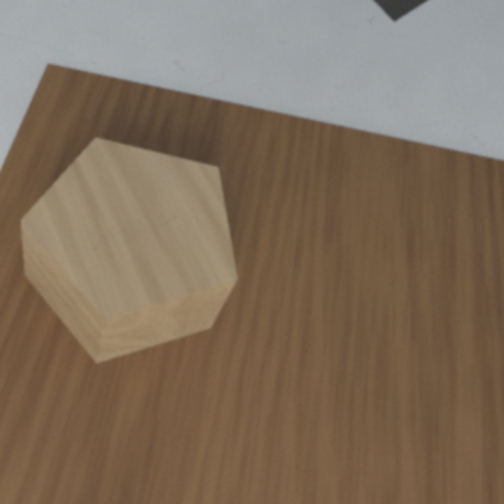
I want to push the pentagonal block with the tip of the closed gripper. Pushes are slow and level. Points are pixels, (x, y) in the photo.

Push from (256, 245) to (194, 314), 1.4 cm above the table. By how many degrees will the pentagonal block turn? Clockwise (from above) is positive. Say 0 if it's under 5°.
26
